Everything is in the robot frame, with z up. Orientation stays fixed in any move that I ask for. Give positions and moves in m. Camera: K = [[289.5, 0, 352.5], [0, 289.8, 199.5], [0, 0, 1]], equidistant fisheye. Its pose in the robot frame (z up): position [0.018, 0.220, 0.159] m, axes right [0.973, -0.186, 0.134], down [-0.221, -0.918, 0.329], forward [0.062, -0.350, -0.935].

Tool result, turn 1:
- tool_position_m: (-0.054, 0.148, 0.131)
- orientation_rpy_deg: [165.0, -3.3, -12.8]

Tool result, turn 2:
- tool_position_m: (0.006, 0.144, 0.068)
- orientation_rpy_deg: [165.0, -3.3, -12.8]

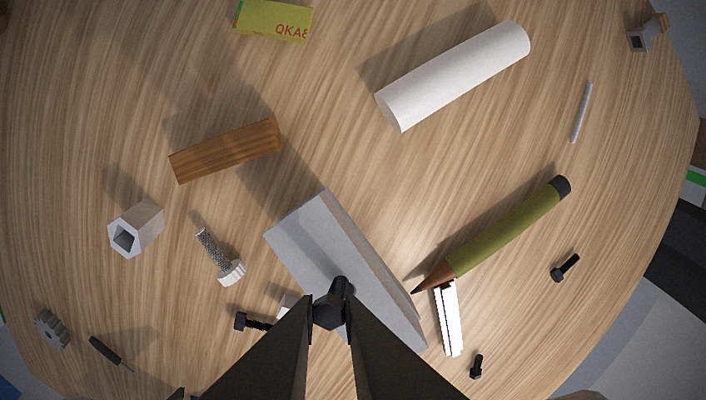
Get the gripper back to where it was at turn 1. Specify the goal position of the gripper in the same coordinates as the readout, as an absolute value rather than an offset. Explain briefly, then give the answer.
Now at (0.006, 0.144, 0.068)
Move by (-0.060, 0.004, 0.063)
x: 0.006 - 0.060 = -0.054
y: 0.144 + 0.004 = 0.148
z: 0.068 + 0.063 = 0.131
Answer: (-0.054, 0.148, 0.131)
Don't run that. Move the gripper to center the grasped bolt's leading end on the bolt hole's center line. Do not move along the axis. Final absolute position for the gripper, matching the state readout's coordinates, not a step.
(0.007, 0.139, 0.069)
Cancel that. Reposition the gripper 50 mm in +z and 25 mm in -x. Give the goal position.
(-0.019, 0.144, 0.118)
